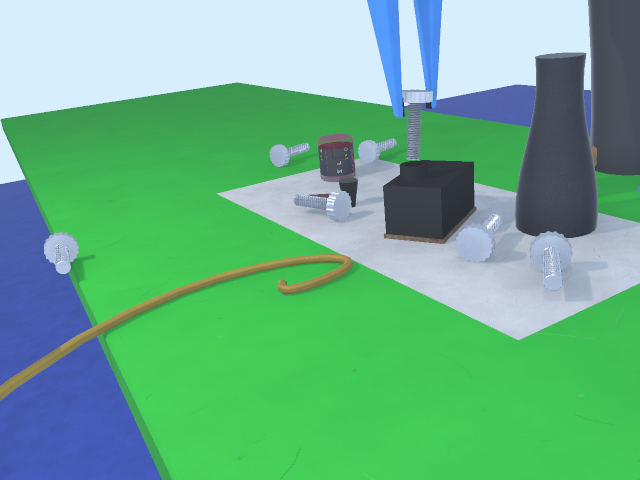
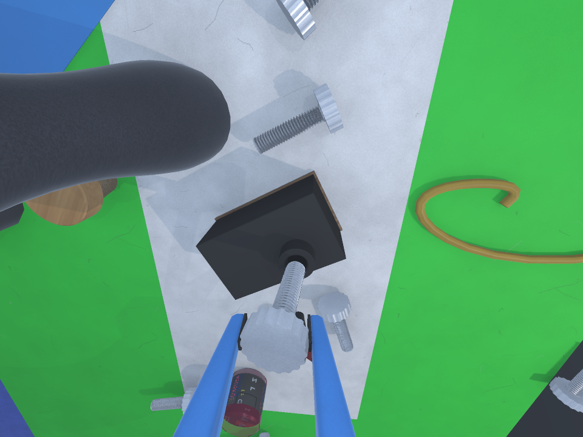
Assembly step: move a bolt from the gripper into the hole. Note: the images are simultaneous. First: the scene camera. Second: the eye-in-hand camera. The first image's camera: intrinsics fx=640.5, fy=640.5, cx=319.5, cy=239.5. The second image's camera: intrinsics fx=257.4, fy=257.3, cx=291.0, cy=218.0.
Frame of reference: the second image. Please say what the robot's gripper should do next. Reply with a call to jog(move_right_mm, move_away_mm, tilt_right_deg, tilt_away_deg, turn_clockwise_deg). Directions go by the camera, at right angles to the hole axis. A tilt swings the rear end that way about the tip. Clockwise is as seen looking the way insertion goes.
jog(0.0, 0.1, 6, 0, 0)

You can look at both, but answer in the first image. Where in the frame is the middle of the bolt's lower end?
[412, 158]

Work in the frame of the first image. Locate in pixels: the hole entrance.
[413, 163]

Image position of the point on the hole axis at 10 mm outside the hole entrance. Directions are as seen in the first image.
[412, 152]

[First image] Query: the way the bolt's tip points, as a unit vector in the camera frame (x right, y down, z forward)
[0.00, 0.96, 0.29]

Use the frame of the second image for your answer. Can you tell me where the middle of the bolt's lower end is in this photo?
[295, 269]

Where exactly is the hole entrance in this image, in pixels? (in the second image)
[296, 264]

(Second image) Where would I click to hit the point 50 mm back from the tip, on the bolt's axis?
[276, 335]

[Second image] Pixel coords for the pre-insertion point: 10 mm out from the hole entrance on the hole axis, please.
[295, 274]

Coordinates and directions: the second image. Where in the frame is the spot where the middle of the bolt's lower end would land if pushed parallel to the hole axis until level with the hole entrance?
[296, 264]

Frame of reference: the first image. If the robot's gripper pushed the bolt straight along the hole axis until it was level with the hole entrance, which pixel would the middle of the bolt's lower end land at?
[413, 164]

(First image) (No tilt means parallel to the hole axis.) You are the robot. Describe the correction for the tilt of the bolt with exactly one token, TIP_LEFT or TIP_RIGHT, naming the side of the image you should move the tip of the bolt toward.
TIP_RIGHT

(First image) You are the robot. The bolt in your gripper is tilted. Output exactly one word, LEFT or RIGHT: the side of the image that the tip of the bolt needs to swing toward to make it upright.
RIGHT
